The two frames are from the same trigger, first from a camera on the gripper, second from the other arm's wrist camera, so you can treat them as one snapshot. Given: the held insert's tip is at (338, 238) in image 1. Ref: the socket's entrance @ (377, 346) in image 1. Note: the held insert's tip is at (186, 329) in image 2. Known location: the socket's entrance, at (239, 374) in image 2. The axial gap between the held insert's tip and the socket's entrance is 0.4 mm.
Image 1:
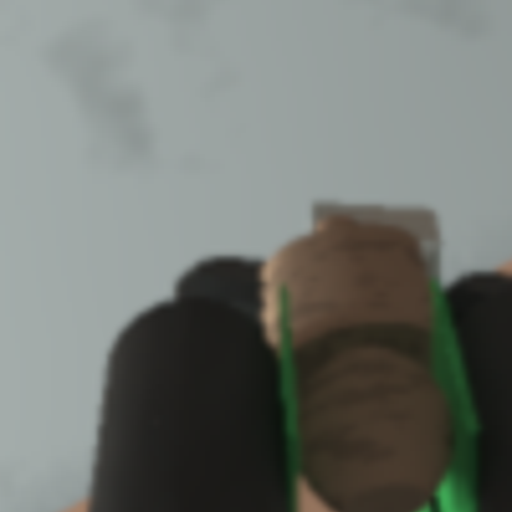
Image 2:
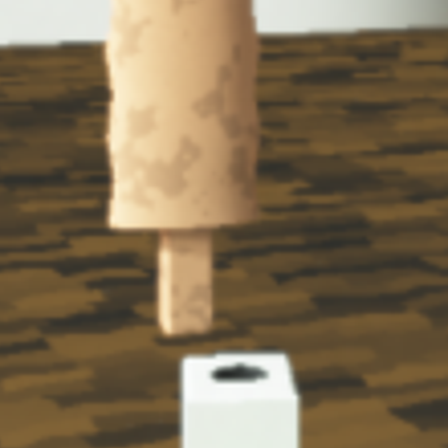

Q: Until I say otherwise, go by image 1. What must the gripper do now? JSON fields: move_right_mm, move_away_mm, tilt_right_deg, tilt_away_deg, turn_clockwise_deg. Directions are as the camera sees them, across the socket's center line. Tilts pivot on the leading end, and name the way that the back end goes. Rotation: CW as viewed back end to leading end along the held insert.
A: {"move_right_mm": 2.6, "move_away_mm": 10.4, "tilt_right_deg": -1, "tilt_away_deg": 6, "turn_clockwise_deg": 14}
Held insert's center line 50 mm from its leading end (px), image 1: (365, 389)
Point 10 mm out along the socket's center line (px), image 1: (381, 388)
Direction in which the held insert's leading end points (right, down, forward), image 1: [-0.04, -0.11, 0.99]
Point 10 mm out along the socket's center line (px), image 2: (238, 260)
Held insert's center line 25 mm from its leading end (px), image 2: (183, 44)
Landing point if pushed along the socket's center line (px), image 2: (186, 333)
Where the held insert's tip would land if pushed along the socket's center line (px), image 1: (338, 236)

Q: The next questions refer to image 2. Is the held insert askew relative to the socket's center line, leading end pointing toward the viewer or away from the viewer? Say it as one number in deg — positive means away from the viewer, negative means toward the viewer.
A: -7
